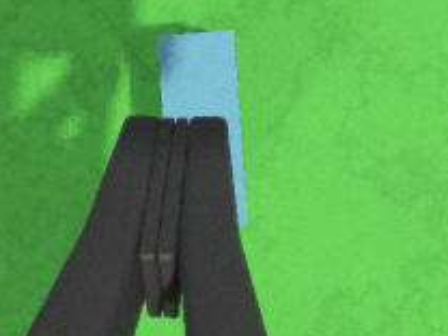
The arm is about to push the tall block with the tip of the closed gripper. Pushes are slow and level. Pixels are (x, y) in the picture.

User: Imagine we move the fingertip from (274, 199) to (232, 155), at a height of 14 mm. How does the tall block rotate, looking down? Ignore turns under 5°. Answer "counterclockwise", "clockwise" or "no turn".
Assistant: clockwise
